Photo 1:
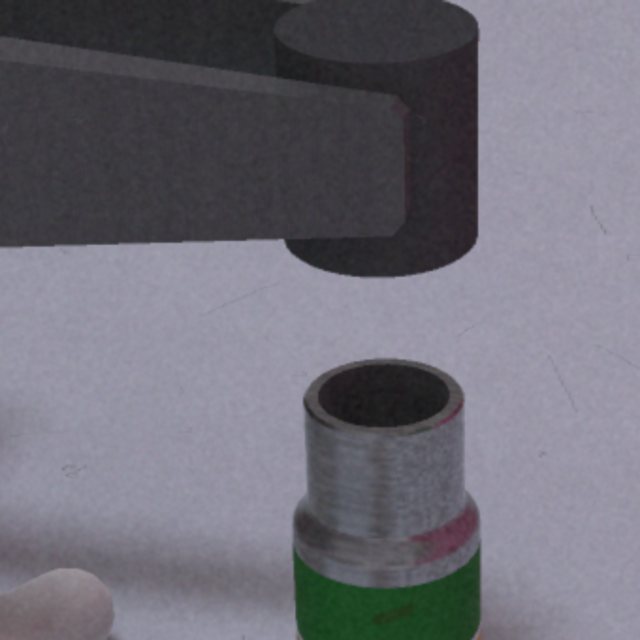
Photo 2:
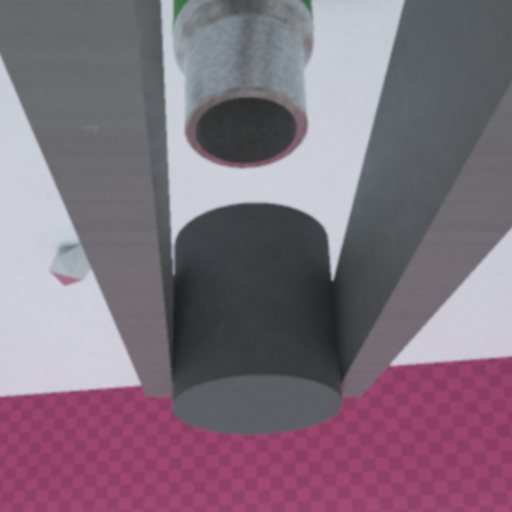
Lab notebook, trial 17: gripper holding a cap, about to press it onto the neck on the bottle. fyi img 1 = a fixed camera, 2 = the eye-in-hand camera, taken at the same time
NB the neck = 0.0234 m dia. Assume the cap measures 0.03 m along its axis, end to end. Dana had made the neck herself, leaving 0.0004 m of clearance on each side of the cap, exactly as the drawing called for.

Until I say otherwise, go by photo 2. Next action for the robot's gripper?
It's lined up and straight, so slide it straight on.
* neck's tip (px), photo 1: [383, 394]
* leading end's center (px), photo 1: [380, 236]
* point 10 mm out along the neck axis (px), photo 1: [382, 333]
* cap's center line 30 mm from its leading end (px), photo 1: [376, 28]
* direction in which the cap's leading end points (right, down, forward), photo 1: [0.00, 0.84, 0.54]
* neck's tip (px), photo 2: [246, 132]
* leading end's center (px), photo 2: [250, 245]
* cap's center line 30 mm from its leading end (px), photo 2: [256, 406]
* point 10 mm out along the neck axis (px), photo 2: [247, 175]
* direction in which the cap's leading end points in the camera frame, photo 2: [0.00, -0.90, 0.44]
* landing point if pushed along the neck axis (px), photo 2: [247, 132]
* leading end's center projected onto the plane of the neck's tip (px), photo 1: [384, 394]
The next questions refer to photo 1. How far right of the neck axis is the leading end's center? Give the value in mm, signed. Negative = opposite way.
0.1
